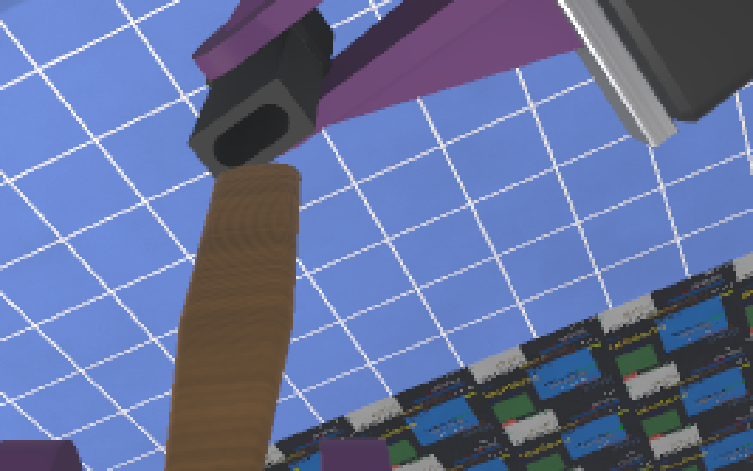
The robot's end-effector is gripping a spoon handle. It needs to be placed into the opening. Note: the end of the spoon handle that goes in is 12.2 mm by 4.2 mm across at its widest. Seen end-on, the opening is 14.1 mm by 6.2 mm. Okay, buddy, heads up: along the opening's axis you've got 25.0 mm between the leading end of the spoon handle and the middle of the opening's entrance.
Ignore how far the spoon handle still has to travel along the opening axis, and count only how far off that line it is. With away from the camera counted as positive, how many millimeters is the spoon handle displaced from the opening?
-3.6 mm
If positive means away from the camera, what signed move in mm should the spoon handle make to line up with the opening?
+3.6 mm
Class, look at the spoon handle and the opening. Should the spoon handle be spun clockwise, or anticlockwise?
anticlockwise
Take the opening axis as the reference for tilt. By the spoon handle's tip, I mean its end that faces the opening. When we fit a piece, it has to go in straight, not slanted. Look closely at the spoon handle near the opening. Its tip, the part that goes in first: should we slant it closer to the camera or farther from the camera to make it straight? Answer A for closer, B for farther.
A
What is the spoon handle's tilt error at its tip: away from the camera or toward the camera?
The tip is off by 2° away from the camera.
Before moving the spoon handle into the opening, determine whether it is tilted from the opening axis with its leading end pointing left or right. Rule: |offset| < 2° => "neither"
neither
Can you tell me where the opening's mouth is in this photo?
(250, 136)
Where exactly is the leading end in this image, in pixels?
(259, 172)
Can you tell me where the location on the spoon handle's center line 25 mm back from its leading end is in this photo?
(249, 237)
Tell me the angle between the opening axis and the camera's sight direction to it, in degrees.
19°
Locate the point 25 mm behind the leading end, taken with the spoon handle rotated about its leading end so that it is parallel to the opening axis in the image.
(243, 241)
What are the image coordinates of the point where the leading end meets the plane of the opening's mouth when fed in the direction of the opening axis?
(271, 119)
